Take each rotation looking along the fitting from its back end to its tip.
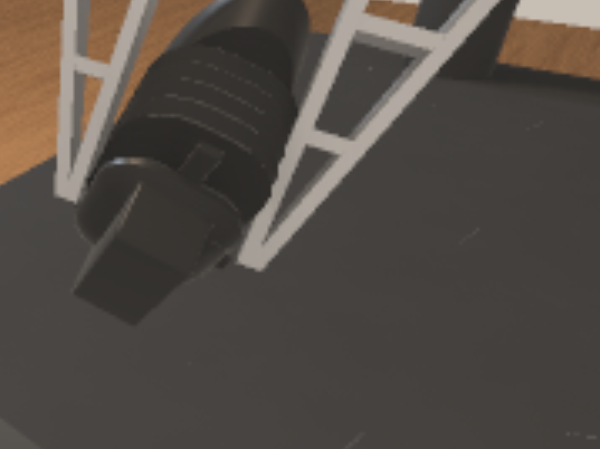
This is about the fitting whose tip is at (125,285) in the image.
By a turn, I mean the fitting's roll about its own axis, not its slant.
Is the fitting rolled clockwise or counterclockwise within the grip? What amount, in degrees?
Counterclockwise, 13.0 deg
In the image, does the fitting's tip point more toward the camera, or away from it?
Toward
